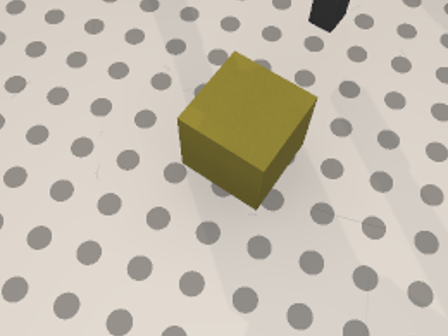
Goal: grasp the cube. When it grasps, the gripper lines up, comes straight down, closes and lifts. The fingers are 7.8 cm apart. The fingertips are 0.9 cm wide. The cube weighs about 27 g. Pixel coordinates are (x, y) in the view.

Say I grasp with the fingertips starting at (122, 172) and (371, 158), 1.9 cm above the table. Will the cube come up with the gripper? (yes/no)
no
